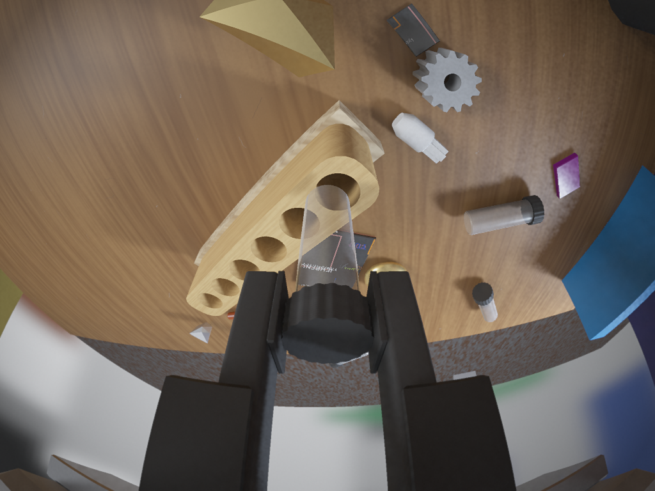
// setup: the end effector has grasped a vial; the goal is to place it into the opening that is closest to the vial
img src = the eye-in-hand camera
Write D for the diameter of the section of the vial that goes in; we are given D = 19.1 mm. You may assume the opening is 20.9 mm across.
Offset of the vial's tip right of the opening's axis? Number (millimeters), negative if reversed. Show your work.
Tip at (327, 203), opening at (337, 192)
Gap along the axis ≈ 8.3 mm
Pushed straight in, it lands at (327, 192)
Its miss has a component of 9.9 px left
Scale that way ≈ 2.19 px/mm
Offset = 9.9 / 2.19 = 4.5 mm
Answer: -4.5
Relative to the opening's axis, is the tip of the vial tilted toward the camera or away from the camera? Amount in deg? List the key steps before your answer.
If it were straight, the vial would be seen about 36° from end-on
It's seen about 31° from end-on
Its tail end leans 36 - 31 = 5° toward the camera, so its tip points away from the camera
Answer: away, 5 degrees
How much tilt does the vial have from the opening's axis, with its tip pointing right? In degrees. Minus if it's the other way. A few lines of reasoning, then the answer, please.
Tip at (327, 203)
50 mm back along its center line: (327, 292)
If it were straight, that would be at (324, 301)
The difference has a component of 3.6 px right
At about 3.34 px/mm, that's 3.6 / 3.34 = 1.1 mm
Its tail end leans asin(1.1 / 50) = 1° that way, so its tip points left
Answer: -1
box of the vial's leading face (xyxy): [307, 186, 347, 219]
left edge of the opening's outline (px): (314, 192)
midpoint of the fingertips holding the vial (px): (327, 291)
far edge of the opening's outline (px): (337, 210)
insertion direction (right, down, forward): [0.02, -0.71, 0.71]
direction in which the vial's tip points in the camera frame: [0.00, -0.64, 0.77]
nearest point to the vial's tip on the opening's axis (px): (337, 203)
